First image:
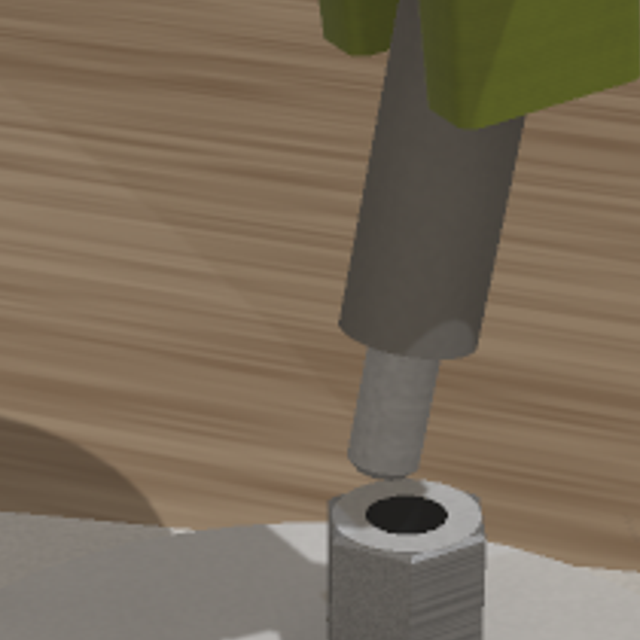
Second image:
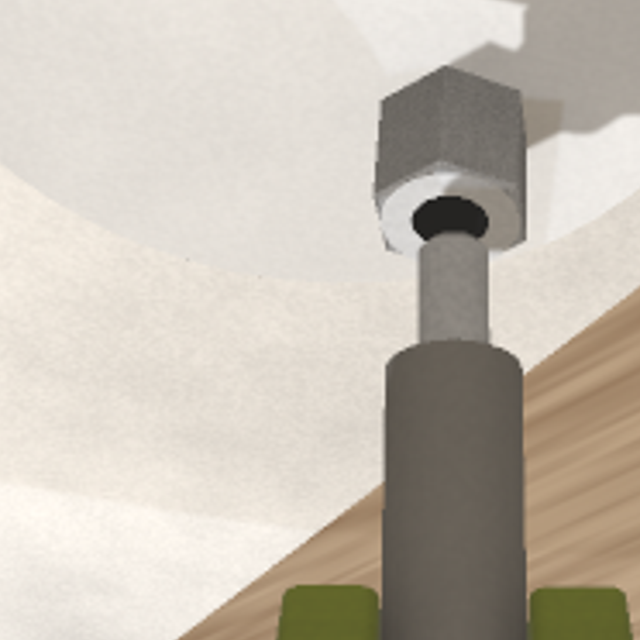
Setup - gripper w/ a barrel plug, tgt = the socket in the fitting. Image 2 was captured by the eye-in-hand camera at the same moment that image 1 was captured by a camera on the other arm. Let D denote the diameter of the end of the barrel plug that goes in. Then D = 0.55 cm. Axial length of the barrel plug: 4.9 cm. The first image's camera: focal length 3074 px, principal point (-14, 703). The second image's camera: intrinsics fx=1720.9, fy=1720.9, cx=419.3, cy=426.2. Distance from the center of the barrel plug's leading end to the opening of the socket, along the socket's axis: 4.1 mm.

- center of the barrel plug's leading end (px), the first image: (380, 470)
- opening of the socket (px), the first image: (406, 515)
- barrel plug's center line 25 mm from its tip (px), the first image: (444, 151)
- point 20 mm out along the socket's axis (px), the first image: (412, 275)
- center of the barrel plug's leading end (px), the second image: (453, 243)
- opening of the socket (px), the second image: (450, 221)
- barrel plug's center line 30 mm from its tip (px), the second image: (453, 610)
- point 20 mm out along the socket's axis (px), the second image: (440, 423)
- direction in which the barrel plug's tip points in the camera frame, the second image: [0.01, -0.91, 0.40]
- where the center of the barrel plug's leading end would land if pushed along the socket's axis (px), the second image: (455, 204)
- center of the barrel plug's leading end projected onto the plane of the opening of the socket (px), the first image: (379, 518)
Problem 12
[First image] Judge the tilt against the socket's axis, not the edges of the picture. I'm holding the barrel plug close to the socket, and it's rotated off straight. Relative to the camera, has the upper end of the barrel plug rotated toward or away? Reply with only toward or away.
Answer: away
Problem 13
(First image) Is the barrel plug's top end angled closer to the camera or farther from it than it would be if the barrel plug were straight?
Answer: It's angled farther from the camera.
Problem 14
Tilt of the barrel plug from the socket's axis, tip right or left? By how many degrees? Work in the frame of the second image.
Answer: left, 2°
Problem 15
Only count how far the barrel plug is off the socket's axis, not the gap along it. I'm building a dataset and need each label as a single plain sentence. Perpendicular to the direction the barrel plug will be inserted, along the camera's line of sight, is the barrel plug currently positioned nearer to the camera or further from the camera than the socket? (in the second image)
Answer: It is positioned nearer to the camera.
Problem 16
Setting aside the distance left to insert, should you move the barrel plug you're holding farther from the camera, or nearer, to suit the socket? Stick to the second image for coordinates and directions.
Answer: Farther
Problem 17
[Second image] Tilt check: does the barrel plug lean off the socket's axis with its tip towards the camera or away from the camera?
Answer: towards
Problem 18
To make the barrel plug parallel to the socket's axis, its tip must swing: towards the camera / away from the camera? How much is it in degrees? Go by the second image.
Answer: away, 11°
